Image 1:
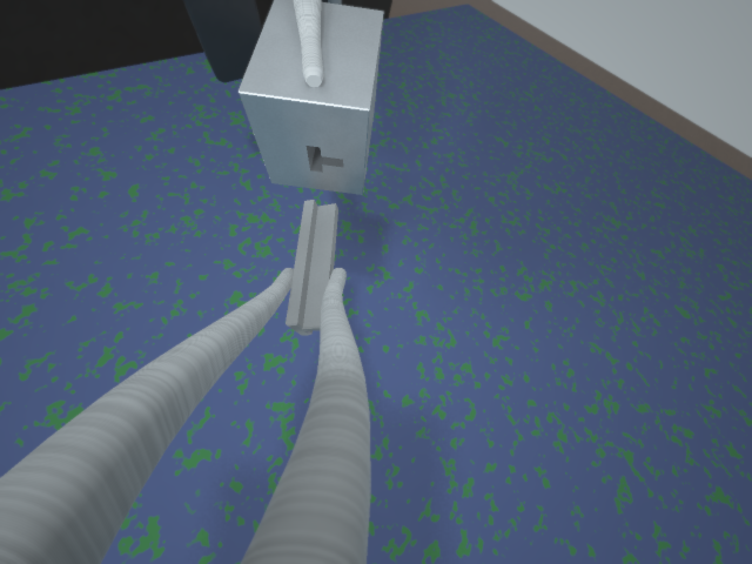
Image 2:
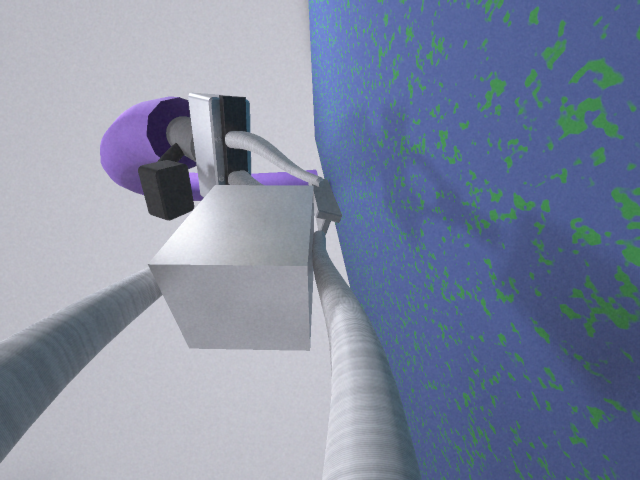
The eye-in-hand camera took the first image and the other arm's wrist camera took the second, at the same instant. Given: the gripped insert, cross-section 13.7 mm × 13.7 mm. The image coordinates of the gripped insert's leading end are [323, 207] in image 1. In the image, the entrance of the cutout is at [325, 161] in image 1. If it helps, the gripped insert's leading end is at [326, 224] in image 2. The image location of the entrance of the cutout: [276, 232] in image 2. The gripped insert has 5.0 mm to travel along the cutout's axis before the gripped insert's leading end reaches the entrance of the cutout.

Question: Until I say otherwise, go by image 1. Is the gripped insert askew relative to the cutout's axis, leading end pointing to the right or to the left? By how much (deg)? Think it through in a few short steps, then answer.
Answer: Leading end at [323, 207]
50 mm back along its center line: [312, 304]
If it were straight, that would be at [304, 308]
The difference has a component of 7.2 px to the right
At about 2.49 px/mm, that's 7.2 / 2.49 = 2.9 mm
Its back end leans asin(2.9 / 50) = 3° that way, so its leading end points to the left
Answer: left, 3 degrees
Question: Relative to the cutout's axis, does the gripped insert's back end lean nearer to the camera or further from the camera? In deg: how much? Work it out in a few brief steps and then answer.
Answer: If it were straight, the gripped insert would be seen about 57° from end-on
It's seen about 50° from end-on
Its back end leans 57 - 50 = 7° nearer to the camera, so its leading end points further from the camera
Answer: nearer, 7 degrees
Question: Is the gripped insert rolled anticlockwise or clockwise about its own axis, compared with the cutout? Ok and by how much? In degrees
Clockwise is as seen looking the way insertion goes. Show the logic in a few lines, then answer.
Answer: Across its leading end, its midline runs from [311, 209] to [335, 205]
Matched to the cutout, that would run from [310, 206] to [336, 208]
So it's rolled about 18° anticlockwise
Answer: anticlockwise, 18 degrees
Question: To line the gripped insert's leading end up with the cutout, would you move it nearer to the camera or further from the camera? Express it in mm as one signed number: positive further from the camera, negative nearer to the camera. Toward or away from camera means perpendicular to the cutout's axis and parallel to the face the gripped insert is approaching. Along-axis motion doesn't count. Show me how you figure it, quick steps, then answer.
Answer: Image 1: leading end at [323, 207], cutout at [325, 161]
Image 2: leading end at [326, 224], cutout at [276, 232]
Let g be the gap along the axis, d the offset away from image 1's camera, and s the offset to the right in image 1
s ≈ 2.9 mm
In image 1 it looks 20.7 mm out along the axis: 0.76 g + 0.65 d - 0.01 s = 20.7
In image 2 it looks 24.4 mm across the axis (right is positive): 0.88 d + 0.47 s = 24.4
Solving: g = 4.9 mm, d = 26.2 mm
Answer: -26.2
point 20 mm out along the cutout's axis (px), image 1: [317, 202]
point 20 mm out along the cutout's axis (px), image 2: [281, 212]
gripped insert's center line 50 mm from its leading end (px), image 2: [317, 190]
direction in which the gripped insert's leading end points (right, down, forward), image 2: [0.09, 0.48, -0.87]
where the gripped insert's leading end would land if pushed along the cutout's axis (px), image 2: [326, 229]
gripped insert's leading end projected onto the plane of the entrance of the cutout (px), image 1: [325, 198]
